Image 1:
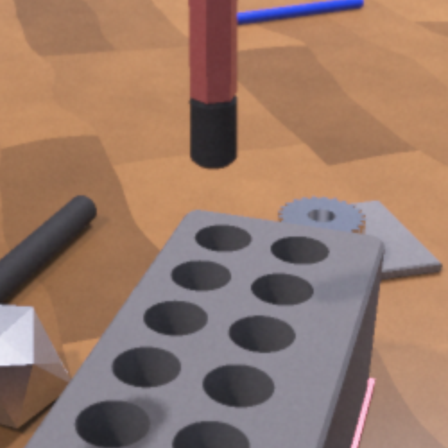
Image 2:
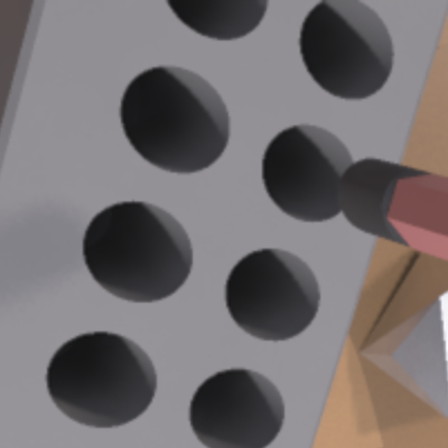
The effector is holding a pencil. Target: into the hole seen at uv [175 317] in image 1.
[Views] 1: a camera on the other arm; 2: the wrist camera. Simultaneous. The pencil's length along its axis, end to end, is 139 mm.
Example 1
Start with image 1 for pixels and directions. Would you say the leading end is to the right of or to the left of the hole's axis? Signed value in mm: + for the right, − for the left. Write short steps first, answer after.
Leading end at x=213, y=161, hole at x=175, y=317
Gap along the axis ≈ 37.8 mm
Pushed straight in, it lands at x=209, y=323
Its miss has a component of 33.8 px to the right
Scale that way ≈ 4.67 px/mm
Offset = 33.8 / 4.67 = 7.2 mm
Answer: 7.2
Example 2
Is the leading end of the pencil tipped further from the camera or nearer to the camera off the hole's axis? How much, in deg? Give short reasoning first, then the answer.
If it were straight, the pencil would be seen about 66° from end-on
It's seen about 65° from end-on
Its rear end leans 66 - 65 = 1° nearer to the camera, so its leading end points further from the camera
Answer: 1° further
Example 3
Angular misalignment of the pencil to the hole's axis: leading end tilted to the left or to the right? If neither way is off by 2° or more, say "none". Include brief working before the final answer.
Leading end at x=213, y=161
20 mm back along its center line: x=213, y=63
If it were straight, that would be at x=216, y=63
The difference has a component of 2.9 px to the left
At about 5.4 px/mm, that's 2.9 / 5.4 = 0.5 mm
Its rear end leans asin(0.5 / 20) = 1° that way, so its leading end points to the right
Answer: none
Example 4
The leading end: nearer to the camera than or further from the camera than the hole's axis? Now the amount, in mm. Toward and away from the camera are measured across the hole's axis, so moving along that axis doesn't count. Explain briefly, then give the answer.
Image 1: leading end at x=213, y=161, hole at x=175, y=317
Image 2: leading end at x=370, y=195, hole at x=310, y=174
Let g be the gap along the axis, d the offset away from image 1's camera, and s the offset to the right in image 1
s ≈ 7.2 mm
In image 1 it looks 30.6 mm out along the axis: 0.84 g + 0.54 d - 0.01 s = 30.6
In image 2 it looks -0.1 mm across the axis (down is positive): 0.97 d + 0.25 s = -0.1
Solving: g = 37.8 mm, d = -2.0 mm
Answer: 2.0 mm nearer
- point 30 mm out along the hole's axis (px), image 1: x=176, y=192
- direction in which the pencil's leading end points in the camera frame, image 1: [0.05, 0.86, 0.50]
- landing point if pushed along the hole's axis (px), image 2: x=259, y=155
